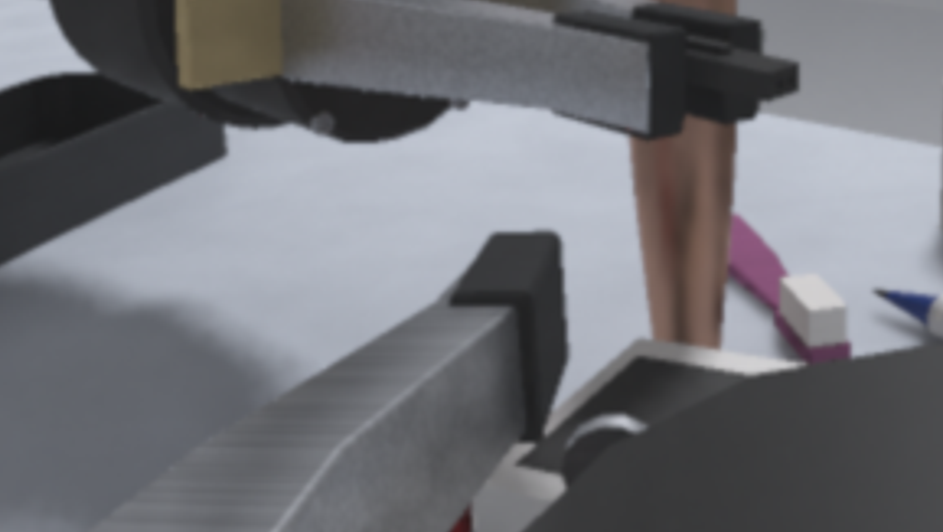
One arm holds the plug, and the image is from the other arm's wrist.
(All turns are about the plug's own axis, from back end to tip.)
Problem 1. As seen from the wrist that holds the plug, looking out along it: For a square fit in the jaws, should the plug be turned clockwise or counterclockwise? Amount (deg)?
Counterclockwise, 6°
